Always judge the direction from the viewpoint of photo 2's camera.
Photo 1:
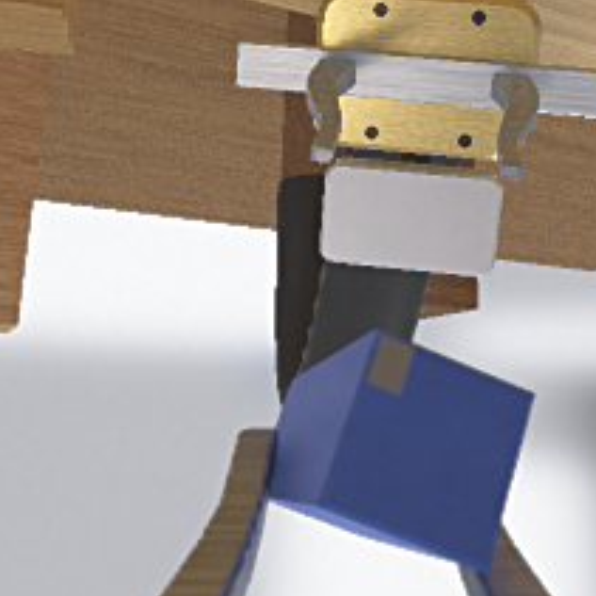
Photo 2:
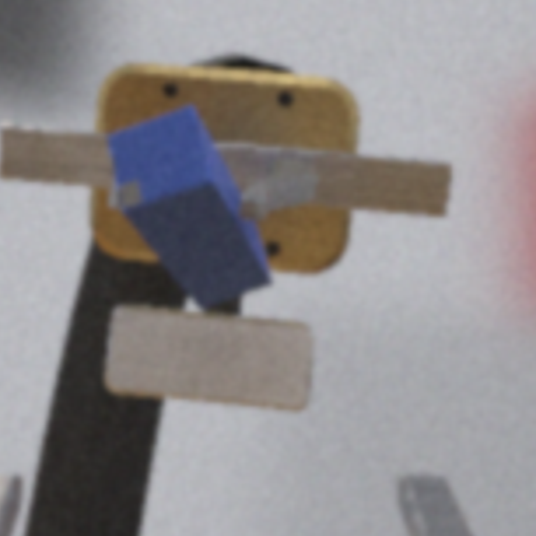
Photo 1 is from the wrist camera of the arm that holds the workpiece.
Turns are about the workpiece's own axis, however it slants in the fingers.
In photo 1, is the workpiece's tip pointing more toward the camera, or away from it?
Away
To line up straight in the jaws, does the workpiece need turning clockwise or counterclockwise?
Clockwise
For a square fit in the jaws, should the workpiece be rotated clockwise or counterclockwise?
Clockwise
